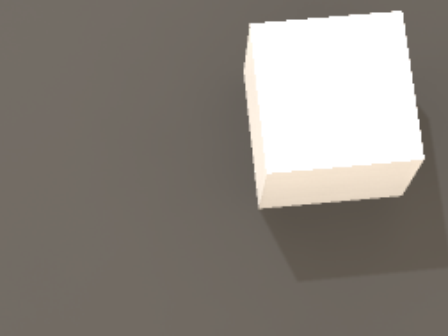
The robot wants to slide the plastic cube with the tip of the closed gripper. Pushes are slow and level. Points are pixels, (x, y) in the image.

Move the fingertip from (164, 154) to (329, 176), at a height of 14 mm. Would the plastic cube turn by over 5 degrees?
Yes
